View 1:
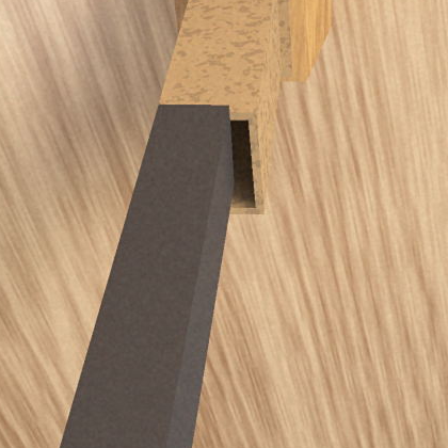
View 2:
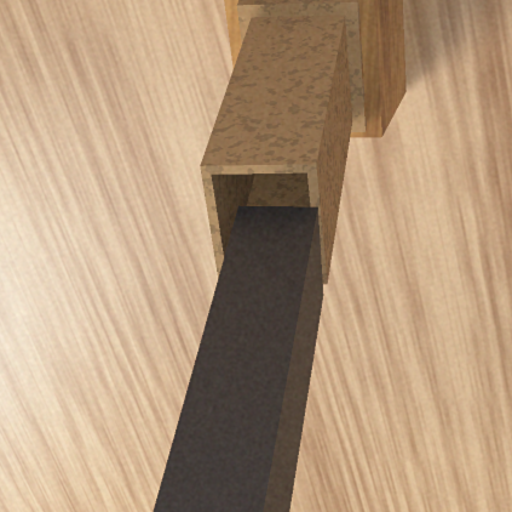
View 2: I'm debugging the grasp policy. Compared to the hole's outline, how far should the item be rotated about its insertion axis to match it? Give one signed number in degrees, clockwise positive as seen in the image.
-2°
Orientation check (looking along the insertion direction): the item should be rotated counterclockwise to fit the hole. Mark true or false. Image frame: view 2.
True
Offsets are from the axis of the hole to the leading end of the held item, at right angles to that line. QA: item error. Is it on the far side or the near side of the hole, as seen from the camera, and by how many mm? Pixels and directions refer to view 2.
Far side, 3 mm
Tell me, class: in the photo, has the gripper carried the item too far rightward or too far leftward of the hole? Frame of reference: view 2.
It has carried it too far rightward.
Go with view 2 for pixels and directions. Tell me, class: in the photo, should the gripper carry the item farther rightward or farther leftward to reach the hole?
It should carry it farther leftward.
